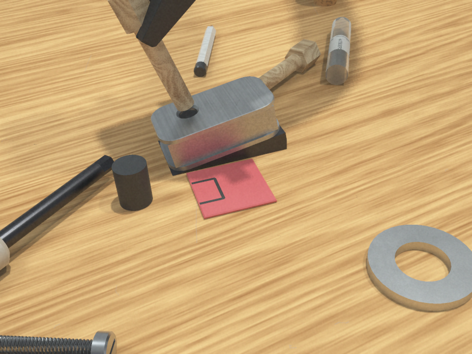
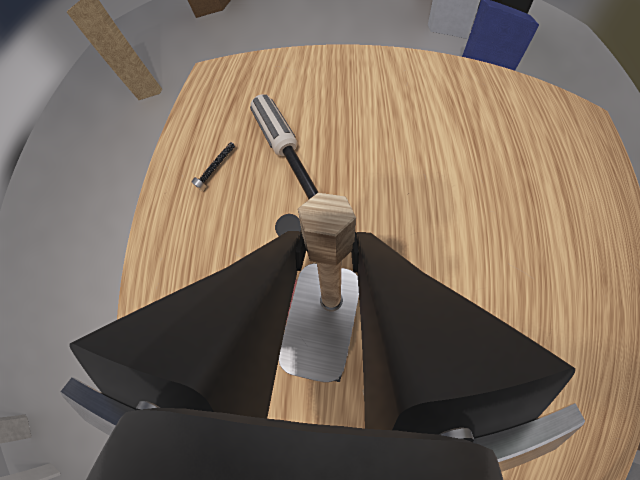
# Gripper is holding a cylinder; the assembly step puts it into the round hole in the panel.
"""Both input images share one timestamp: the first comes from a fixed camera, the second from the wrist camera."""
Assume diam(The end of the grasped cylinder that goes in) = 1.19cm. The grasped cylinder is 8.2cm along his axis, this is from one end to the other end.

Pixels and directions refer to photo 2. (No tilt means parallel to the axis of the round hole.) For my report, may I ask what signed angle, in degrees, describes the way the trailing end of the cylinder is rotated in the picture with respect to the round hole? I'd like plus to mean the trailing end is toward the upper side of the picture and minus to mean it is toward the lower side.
+10°
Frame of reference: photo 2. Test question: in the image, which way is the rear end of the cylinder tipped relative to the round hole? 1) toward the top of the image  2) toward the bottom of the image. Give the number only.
1
